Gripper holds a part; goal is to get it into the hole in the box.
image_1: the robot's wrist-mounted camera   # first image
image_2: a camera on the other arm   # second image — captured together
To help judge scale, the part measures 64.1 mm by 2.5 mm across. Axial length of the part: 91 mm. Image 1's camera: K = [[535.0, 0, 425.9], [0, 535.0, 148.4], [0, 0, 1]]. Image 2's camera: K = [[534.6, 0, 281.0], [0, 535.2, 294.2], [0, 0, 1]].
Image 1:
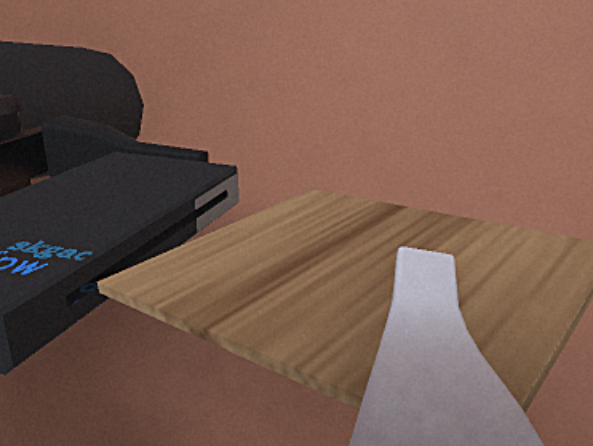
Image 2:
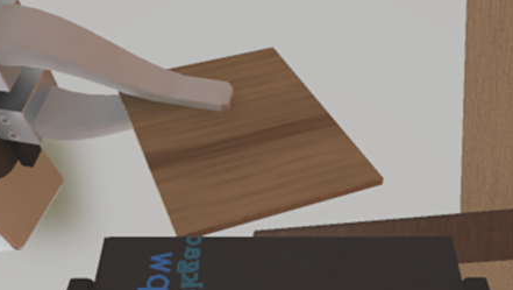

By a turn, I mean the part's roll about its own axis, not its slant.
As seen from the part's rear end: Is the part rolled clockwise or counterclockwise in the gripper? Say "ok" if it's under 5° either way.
ok
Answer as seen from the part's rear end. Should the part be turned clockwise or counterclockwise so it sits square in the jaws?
clockwise
